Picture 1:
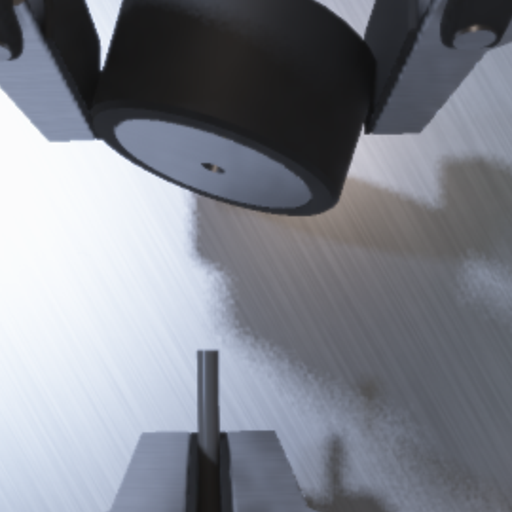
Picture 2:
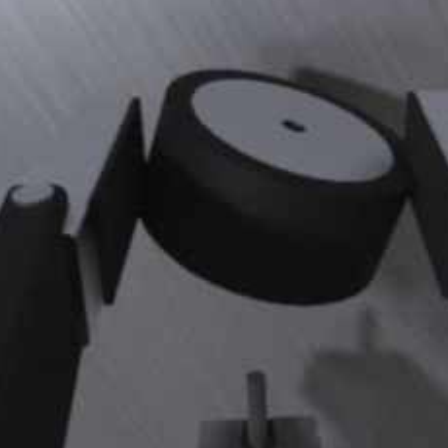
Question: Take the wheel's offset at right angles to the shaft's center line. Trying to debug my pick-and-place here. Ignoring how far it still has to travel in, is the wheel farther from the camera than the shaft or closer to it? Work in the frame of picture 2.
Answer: Farther
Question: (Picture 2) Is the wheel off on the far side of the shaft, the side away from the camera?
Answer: Yes
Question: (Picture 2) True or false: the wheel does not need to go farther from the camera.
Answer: True
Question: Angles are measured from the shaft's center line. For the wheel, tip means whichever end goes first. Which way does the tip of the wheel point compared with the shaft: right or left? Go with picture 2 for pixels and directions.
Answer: Left
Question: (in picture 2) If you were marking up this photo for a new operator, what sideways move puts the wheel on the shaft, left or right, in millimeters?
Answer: Left, 1.2 mm
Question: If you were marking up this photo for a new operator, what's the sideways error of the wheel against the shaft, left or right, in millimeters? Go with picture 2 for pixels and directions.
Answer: Right, 1.2 mm
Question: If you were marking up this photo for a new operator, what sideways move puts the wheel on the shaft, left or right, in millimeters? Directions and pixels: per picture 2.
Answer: Left, 1.2 mm
